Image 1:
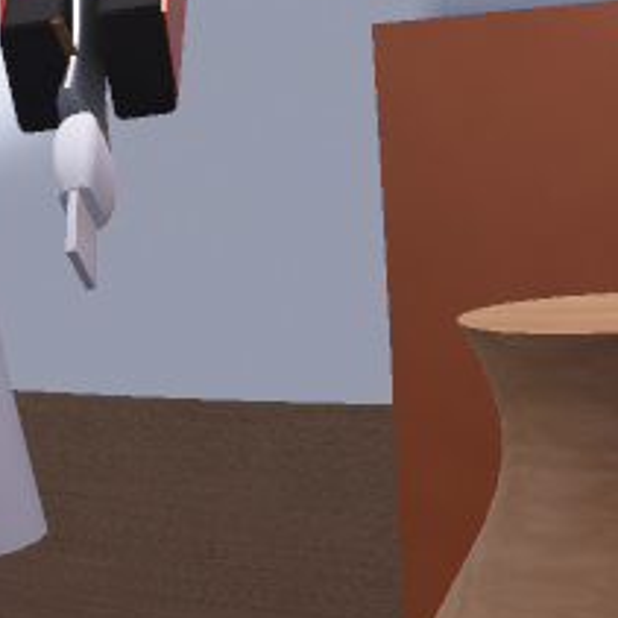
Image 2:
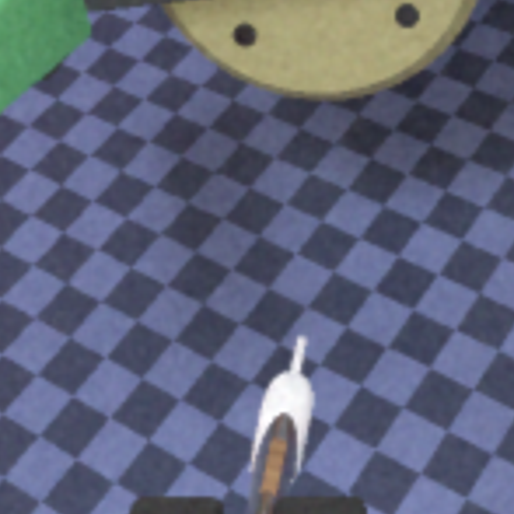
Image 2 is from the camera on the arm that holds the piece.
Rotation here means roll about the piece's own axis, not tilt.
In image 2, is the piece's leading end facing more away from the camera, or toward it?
away
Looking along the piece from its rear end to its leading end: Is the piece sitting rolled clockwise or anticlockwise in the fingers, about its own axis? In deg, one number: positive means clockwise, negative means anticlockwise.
12
